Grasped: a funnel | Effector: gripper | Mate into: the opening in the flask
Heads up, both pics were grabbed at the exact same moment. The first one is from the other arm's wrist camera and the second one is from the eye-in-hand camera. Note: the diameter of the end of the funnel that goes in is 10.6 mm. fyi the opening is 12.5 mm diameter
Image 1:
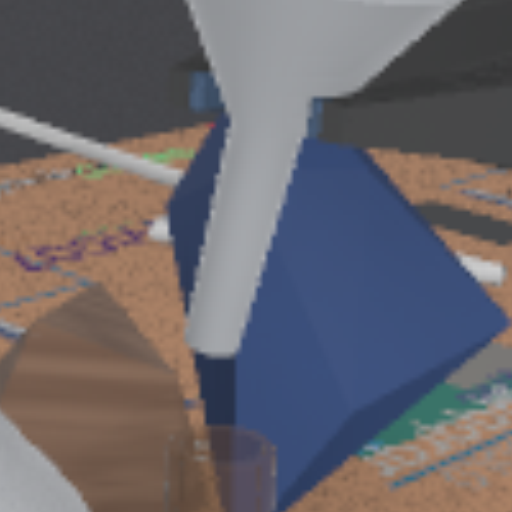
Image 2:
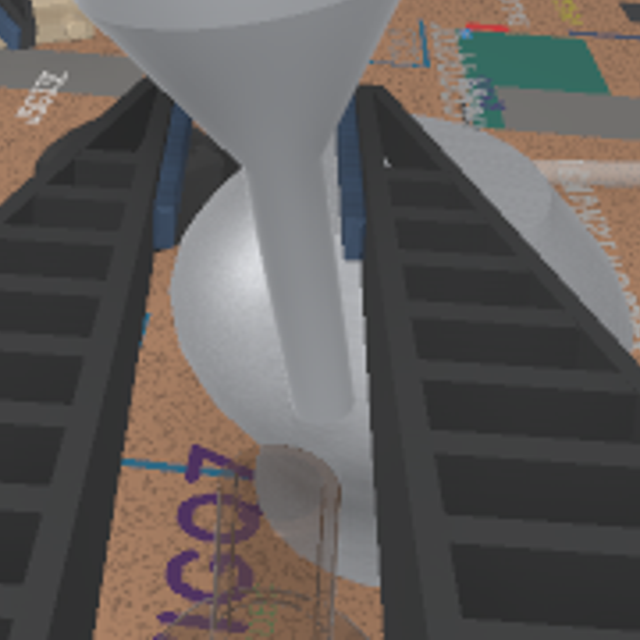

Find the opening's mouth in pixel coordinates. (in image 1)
(222, 445)

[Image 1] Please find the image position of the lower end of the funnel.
(210, 343)

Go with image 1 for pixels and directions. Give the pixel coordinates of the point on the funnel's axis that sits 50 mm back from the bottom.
(292, 28)

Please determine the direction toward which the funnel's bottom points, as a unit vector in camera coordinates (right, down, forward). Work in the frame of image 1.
[-0.22, 0.85, 0.48]

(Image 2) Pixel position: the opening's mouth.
(279, 485)

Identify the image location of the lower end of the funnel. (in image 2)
(323, 401)

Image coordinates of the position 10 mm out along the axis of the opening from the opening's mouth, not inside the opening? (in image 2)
(283, 419)

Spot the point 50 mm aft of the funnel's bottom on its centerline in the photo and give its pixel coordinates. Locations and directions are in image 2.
(263, 46)

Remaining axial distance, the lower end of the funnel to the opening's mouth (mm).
14.6 mm

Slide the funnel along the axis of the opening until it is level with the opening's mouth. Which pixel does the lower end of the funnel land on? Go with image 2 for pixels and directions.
(317, 500)

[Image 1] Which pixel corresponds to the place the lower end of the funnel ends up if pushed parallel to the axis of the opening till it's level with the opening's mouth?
(205, 432)

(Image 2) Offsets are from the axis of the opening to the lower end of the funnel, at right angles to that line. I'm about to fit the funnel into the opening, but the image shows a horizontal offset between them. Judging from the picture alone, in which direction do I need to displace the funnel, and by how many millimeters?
Left, 5.2 mm.

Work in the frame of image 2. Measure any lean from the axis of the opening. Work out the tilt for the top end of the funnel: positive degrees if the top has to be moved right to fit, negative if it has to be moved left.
+12°

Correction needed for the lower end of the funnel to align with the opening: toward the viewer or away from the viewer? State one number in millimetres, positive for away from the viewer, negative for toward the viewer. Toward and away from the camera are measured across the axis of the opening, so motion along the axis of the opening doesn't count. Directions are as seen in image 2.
1.9

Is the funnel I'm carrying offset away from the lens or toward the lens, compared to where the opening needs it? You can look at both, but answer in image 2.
It's offset toward the lens.

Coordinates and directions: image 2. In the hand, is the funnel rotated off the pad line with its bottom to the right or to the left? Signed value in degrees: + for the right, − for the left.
12

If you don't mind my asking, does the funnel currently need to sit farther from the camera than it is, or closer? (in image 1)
closer

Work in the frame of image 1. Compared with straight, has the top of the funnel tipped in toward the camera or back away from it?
It has tipped 6 degrees in toward the camera.

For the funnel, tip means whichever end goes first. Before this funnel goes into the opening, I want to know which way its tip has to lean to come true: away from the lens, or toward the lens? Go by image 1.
Toward the lens
